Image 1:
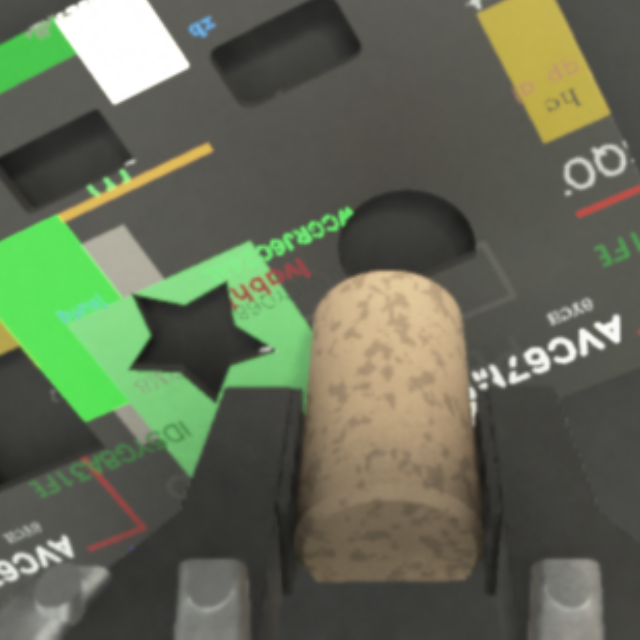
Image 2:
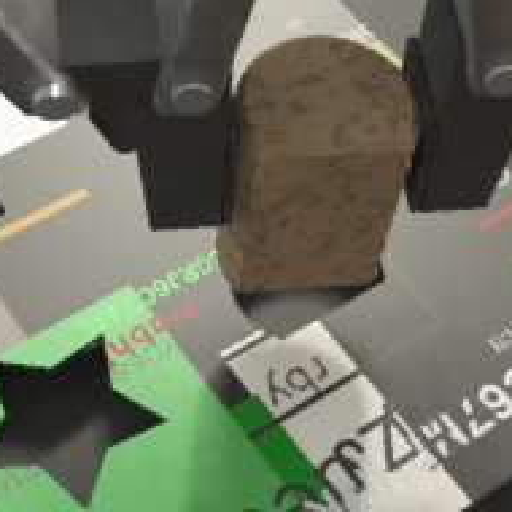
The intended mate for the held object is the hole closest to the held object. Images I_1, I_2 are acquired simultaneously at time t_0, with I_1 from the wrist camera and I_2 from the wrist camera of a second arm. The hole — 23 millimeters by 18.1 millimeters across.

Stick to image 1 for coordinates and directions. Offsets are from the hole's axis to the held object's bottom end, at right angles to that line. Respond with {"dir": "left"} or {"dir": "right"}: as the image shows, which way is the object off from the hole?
{"dir": "left"}

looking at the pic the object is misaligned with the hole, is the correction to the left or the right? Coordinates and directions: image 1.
to the right

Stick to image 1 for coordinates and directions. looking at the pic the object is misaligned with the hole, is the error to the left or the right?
to the left

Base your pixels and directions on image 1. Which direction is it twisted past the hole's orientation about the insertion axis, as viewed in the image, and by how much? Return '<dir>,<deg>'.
clockwise,28

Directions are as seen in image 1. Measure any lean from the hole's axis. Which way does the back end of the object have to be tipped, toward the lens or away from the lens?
Toward the lens

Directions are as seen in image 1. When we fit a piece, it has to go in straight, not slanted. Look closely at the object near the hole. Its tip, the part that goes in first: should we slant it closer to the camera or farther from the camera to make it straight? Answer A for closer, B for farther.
B

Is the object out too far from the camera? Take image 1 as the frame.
Yes

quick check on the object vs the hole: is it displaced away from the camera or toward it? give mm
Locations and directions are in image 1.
away from the camera, 4.0 mm
